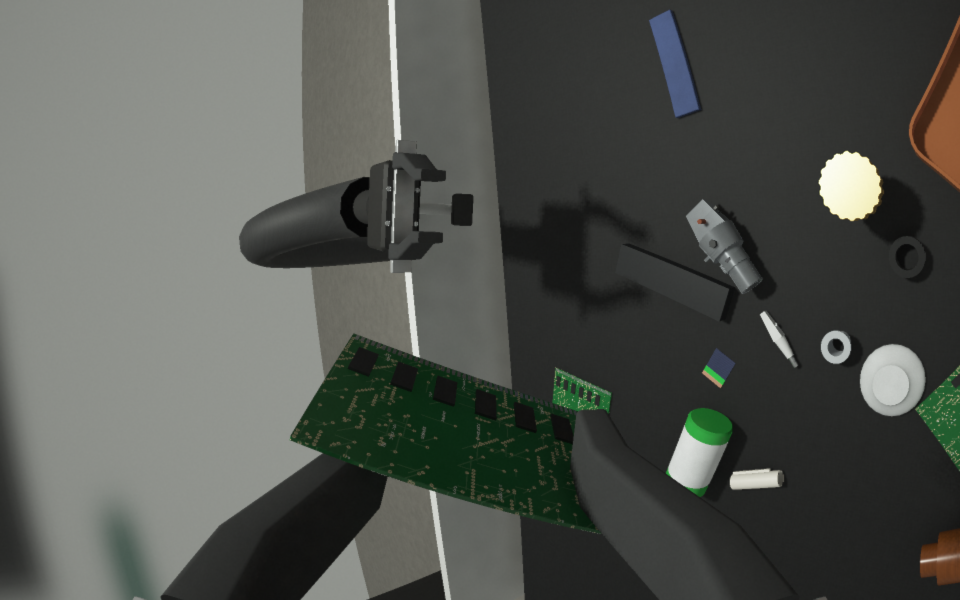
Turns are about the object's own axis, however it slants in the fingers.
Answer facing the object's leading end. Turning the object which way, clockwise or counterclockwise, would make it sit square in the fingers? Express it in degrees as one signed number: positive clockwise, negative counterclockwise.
+21
